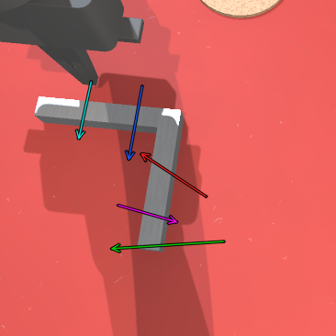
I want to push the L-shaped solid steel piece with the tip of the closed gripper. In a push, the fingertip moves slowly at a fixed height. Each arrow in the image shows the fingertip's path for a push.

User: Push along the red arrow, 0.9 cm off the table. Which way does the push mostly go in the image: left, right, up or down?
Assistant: left

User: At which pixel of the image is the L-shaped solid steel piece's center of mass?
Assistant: [132, 148]

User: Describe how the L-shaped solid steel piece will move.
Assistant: It slides along with almost no turn.
